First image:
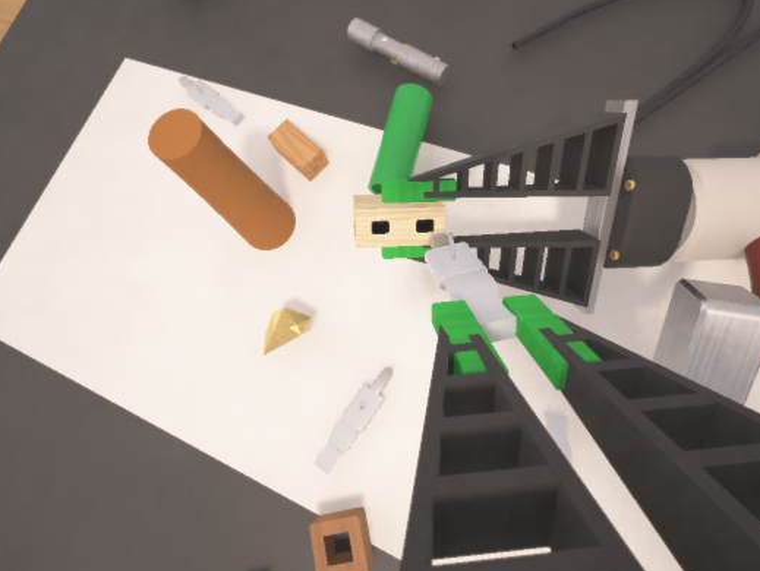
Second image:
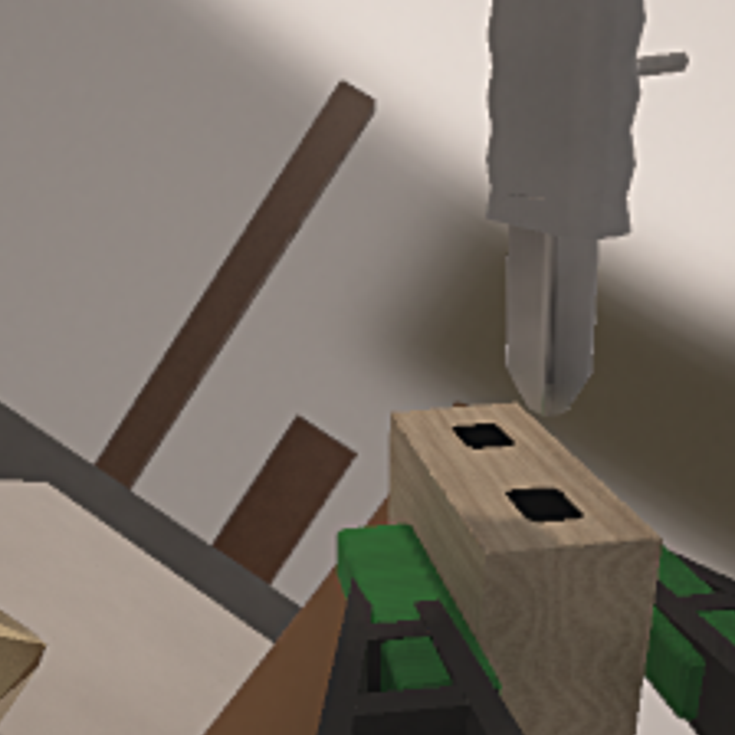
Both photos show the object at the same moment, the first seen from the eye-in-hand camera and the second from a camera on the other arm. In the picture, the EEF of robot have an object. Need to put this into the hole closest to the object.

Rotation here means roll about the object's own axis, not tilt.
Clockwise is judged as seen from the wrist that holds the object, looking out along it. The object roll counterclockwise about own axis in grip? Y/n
yes
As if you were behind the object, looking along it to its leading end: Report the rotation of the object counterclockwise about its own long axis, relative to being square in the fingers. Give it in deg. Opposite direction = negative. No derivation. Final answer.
9.6
